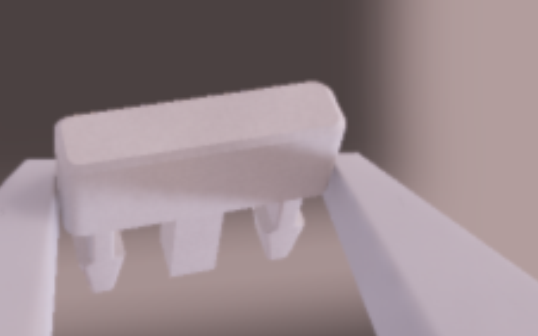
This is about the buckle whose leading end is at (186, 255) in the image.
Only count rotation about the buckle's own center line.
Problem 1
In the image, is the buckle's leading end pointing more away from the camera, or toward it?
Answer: away

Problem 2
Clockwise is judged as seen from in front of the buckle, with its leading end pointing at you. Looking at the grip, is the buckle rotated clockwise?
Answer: yes
